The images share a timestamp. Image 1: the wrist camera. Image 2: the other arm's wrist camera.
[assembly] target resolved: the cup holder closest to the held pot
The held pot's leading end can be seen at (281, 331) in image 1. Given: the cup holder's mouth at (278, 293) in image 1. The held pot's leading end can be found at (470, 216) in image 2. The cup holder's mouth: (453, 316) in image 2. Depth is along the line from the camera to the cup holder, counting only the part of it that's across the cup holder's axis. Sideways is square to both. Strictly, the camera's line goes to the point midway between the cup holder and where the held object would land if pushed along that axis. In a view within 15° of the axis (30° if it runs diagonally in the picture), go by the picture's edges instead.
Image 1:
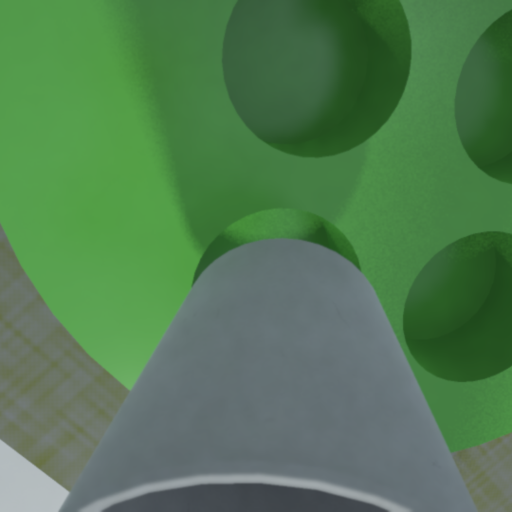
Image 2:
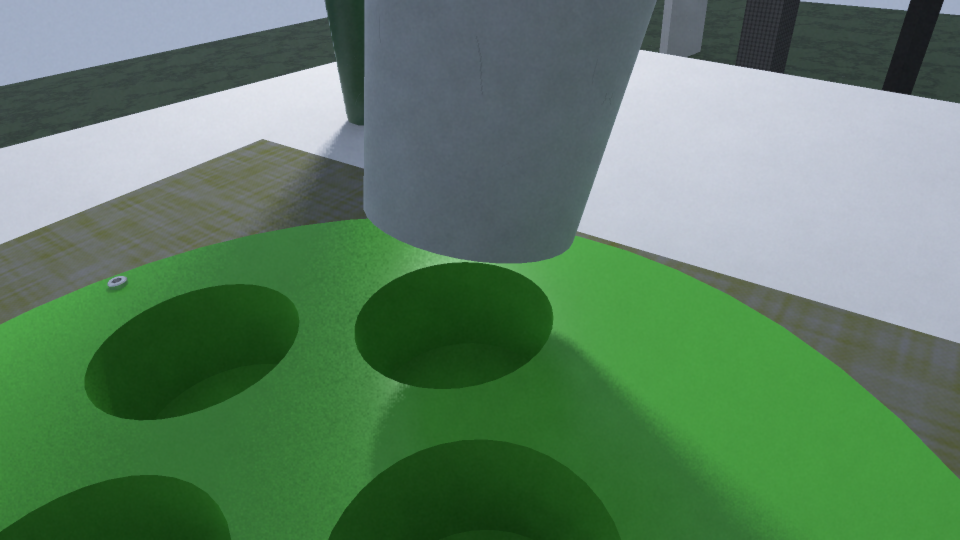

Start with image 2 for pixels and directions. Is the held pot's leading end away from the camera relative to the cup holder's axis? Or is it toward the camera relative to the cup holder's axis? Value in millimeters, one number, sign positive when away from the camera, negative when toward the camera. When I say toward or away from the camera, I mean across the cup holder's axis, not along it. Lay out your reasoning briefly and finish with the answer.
Image 2: leading end at (470, 216), cup holder at (453, 316)
Image 1: leading end at (281, 331), cup holder at (278, 293)
Let g be the gap along the axis, d the offset away from image 2's camera, and s the offset to the right in image 2
s ≈ 7.1 mm
In image 2 it looks 24.9 mm out along the axis: 0.78 g + 0.62 d - 0.02 s = 24.9
In image 1 it looks -4.6 mm across the axis (right is positive): -0.63 d - 0.78 s = -4.6
Solving: g = 33.3 mm, d = -1.5 mm
Final answer: -1.5
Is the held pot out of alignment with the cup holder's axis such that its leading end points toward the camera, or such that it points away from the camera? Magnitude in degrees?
7° toward
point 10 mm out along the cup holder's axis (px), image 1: (285, 305)
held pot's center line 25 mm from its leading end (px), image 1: (278, 388)
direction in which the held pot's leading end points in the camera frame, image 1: [0.09, -0.37, 0.92]
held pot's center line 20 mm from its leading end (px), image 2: (483, 138)
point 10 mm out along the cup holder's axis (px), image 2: (450, 288)
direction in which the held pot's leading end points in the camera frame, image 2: [-0.17, 0.89, 0.43]
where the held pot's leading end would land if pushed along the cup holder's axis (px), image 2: (478, 317)
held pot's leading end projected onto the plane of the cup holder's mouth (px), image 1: (258, 287)
